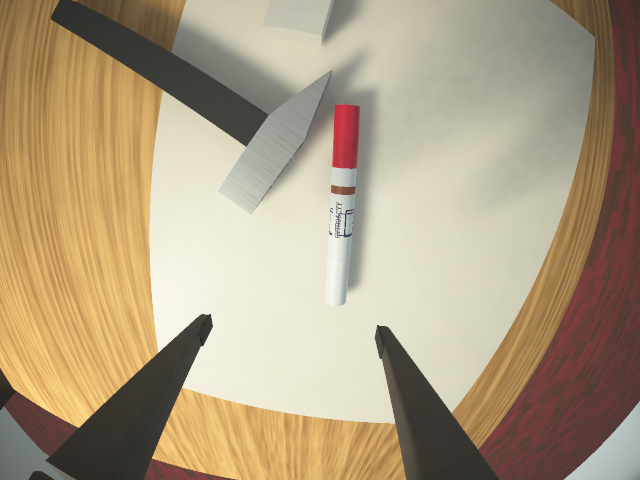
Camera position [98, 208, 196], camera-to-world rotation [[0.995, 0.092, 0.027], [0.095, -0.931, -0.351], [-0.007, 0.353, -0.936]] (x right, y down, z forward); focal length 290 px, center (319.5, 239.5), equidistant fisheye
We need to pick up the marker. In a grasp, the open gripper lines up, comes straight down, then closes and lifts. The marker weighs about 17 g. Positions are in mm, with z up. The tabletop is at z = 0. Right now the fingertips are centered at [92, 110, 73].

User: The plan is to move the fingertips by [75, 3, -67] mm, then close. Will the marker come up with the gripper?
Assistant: No

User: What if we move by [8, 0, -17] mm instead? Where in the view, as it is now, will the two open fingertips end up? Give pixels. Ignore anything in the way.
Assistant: [233, 305] and [384, 313]

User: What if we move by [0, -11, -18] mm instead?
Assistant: [222, 317] and [367, 326]

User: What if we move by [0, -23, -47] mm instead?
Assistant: [235, 307] and [360, 315]

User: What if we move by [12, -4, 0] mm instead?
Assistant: [233, 329] and [395, 337]

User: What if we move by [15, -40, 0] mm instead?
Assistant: [241, 373] and [385, 380]

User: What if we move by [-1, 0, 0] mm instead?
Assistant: [211, 320] and [374, 331]

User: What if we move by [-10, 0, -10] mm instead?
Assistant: [201, 308] and [355, 319]

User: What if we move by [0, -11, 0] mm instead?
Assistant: [214, 335] and [372, 345]
